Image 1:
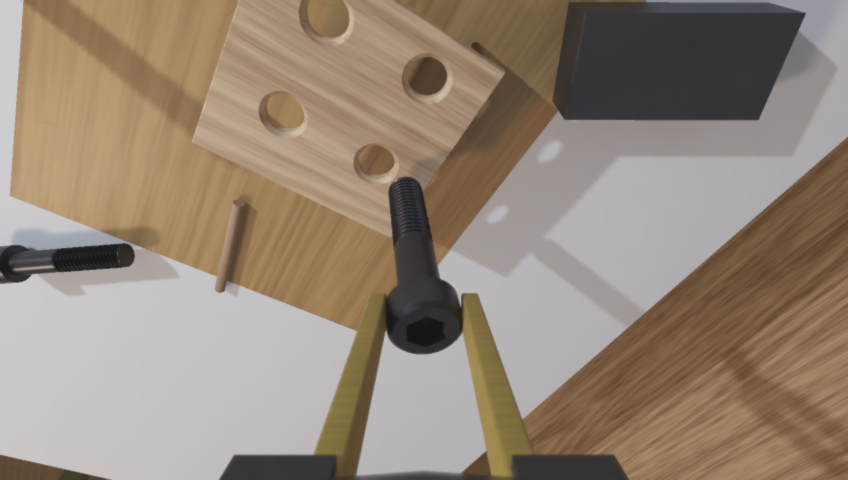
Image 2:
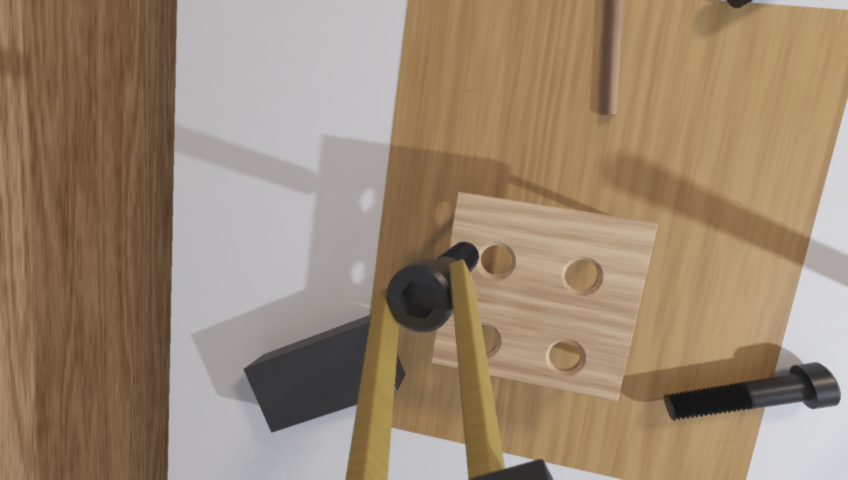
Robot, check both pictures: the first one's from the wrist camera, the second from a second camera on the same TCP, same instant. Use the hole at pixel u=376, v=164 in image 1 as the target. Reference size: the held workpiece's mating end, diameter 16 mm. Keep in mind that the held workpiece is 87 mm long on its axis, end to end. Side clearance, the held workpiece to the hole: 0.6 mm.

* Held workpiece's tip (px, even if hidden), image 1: [405, 190]
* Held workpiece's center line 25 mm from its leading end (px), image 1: [409, 221]
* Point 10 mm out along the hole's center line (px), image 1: [374, 174]
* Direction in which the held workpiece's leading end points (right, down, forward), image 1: [-0.11, -0.60, 0.79]
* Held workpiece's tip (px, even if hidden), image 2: [465, 255]
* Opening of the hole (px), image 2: [496, 261]
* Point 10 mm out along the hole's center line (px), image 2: [495, 264]
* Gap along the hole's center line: 7.3 mm
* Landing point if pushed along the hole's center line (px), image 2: [466, 253]
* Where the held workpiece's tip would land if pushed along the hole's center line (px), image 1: [405, 183]

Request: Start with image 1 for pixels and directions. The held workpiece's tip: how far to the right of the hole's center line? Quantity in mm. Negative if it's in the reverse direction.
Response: 14.8

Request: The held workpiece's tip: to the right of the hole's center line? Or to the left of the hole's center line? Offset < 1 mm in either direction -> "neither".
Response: Right

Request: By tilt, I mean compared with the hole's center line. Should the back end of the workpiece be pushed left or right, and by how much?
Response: Left, 6°

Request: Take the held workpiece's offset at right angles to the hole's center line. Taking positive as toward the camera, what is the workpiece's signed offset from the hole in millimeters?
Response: -7.7 mm

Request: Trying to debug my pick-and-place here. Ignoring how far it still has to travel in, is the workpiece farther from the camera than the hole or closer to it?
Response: Farther

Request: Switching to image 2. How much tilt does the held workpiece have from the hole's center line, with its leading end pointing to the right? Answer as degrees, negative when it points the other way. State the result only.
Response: 6

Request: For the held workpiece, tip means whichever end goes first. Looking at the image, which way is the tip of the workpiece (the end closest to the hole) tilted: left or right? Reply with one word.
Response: right
